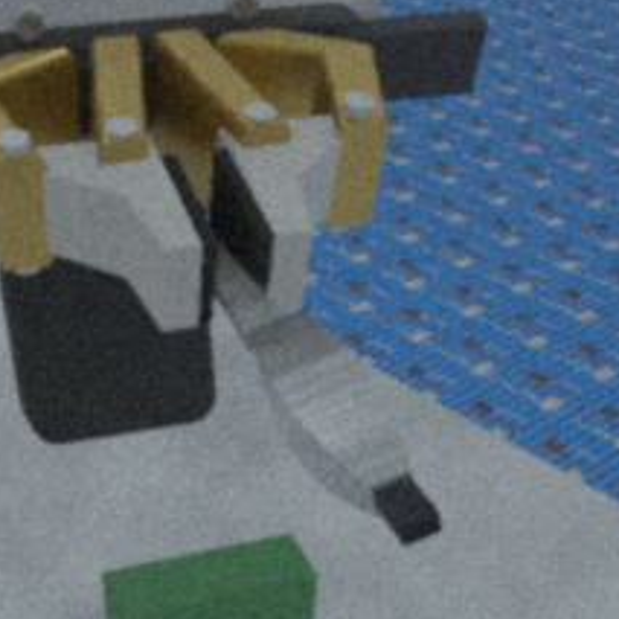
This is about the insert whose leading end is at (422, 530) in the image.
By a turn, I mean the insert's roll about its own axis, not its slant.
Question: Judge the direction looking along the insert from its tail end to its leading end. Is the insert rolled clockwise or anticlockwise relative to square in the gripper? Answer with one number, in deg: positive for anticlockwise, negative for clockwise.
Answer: -15.6
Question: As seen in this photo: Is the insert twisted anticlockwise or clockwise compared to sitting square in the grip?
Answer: Anticlockwise
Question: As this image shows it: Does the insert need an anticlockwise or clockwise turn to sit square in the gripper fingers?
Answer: Clockwise
